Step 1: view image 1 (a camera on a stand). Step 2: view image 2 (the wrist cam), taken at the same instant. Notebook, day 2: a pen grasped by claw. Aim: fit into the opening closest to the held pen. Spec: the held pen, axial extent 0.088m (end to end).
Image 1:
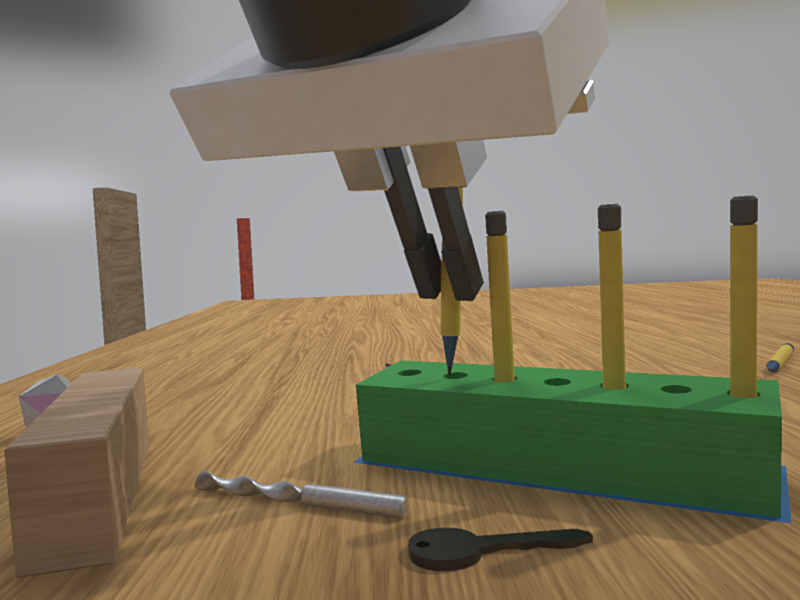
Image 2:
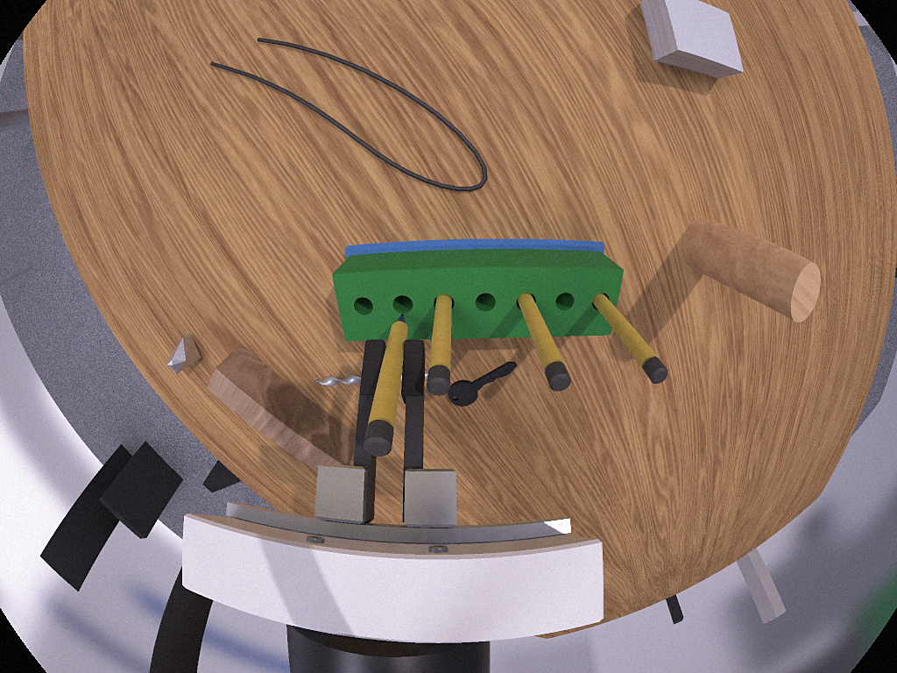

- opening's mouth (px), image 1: [455, 375]
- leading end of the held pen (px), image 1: [449, 375]
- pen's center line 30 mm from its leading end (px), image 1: [450, 298]
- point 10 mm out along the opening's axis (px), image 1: [453, 350]
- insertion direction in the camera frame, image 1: [0.08, 0.99, 0.15]
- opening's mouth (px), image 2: [402, 304]
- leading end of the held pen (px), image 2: [402, 314]
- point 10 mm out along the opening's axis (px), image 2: [399, 314]
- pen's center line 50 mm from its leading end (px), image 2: [391, 371]
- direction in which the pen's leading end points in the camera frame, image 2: [-0.04, -0.46, 0.89]
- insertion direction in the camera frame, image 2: [0.02, -0.52, 0.85]
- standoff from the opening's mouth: 1.2 mm
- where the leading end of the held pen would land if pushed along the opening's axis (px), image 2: [402, 313]
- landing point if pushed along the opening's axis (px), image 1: [449, 378]
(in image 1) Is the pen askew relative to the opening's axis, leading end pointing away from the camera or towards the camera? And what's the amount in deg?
towards, 2°
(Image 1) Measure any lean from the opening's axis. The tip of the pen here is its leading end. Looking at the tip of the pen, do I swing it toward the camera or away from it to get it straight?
Away
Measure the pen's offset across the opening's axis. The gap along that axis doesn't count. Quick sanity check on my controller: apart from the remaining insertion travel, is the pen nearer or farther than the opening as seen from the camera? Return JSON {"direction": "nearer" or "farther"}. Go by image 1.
{"direction": "nearer"}
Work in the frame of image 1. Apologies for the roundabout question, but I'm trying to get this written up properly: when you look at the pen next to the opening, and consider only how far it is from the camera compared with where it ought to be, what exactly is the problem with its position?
It's too close to the camera
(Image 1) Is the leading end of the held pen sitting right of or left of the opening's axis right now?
left
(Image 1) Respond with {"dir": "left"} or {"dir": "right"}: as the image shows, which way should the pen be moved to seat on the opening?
{"dir": "right"}
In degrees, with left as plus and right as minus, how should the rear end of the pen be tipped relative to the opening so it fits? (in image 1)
+5°
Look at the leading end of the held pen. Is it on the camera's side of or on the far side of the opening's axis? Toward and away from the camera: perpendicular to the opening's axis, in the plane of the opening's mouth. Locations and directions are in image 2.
far side
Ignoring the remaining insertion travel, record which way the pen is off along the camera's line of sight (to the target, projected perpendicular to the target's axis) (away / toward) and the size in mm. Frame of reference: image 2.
Away, 4.5 mm
